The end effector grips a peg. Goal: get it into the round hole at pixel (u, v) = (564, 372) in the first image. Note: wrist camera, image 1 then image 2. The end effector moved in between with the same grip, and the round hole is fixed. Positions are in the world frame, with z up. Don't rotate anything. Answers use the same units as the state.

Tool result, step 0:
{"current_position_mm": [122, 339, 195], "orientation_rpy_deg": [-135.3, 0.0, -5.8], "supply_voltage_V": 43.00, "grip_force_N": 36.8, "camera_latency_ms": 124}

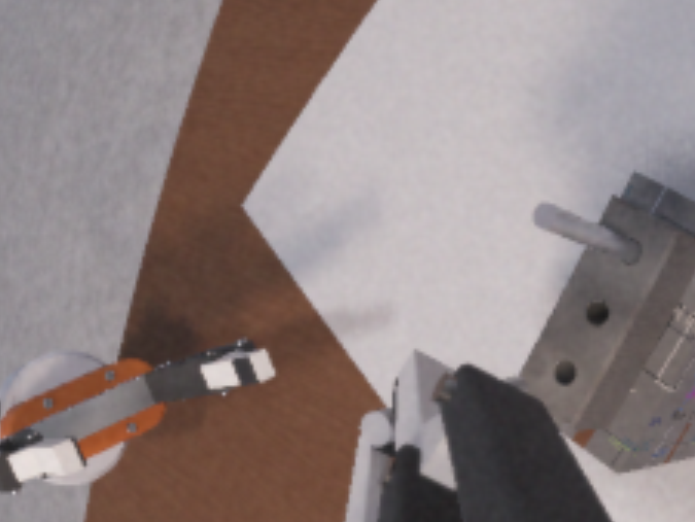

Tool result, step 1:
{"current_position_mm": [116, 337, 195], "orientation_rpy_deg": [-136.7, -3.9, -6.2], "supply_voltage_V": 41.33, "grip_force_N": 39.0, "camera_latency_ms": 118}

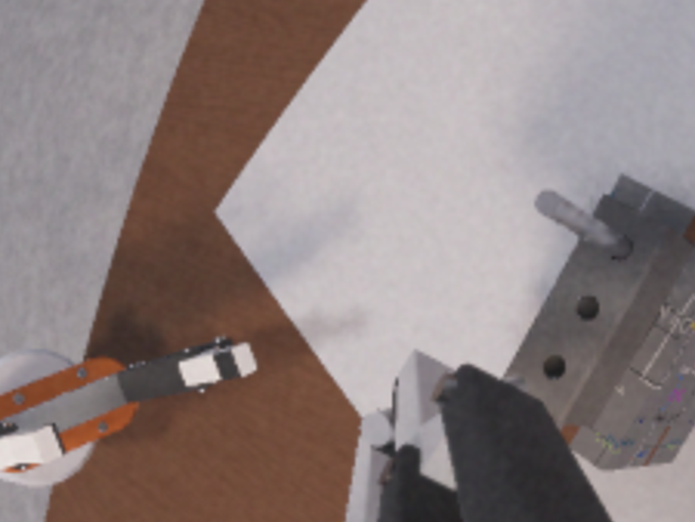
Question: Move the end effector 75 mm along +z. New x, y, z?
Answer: [116, 337, 270]
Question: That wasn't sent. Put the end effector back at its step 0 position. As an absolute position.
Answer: [122, 339, 195]
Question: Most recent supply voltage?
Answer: 41.33 V
